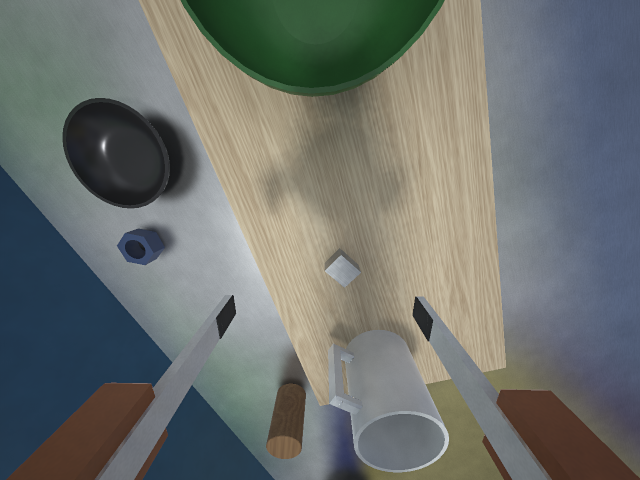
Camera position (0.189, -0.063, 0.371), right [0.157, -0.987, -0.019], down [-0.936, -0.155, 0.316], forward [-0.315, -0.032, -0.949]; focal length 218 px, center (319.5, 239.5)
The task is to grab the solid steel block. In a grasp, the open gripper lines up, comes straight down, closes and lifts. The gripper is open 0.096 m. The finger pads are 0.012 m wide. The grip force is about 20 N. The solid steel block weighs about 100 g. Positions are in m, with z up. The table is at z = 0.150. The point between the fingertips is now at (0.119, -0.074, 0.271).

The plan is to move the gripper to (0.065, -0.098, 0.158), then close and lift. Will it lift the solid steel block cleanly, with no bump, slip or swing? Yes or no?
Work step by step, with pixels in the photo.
Open fingertips: (294, 288) and (380, 288)
Their height above the table: 0.008 m
Way in: clear.
Between the pads: nothing. They close 0.002 m to the side of it.
Answer: No
